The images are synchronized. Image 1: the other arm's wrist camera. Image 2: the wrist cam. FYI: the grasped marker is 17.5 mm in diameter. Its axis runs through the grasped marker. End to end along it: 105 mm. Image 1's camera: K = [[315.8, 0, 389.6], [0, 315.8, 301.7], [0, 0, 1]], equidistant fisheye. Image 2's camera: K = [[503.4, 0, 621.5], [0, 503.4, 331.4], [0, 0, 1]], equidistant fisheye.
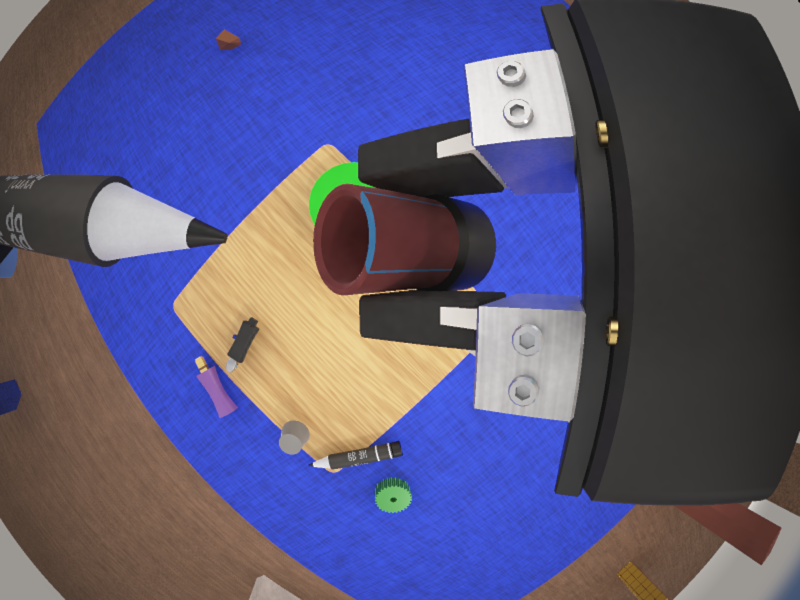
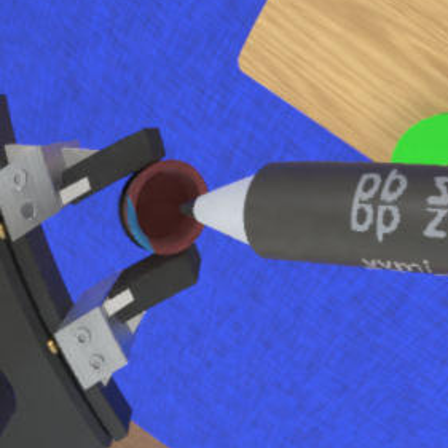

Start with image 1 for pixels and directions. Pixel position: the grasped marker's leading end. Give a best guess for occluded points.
(225, 238)
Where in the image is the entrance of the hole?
(338, 239)
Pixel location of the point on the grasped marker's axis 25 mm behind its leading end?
(115, 222)
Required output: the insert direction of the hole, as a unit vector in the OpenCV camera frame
[0.75, -0.09, 0.66]
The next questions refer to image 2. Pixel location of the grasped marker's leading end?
(182, 208)
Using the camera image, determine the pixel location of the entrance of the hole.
(169, 207)
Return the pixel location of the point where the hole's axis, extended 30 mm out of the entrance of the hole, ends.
(186, 209)
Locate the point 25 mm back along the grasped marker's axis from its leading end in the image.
(269, 210)
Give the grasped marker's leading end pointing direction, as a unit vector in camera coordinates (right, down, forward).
[-0.99, -0.12, -0.05]
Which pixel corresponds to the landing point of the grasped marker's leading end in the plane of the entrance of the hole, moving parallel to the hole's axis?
(169, 207)
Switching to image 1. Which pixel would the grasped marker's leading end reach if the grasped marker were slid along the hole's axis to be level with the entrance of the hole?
(337, 238)
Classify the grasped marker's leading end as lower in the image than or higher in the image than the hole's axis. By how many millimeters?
0.1 mm higher
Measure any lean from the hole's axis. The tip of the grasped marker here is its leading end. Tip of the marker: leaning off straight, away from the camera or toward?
Toward
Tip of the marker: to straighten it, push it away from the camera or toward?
Away
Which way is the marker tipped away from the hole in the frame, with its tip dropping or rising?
dropping
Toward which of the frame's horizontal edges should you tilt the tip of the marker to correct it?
Toward the top edge
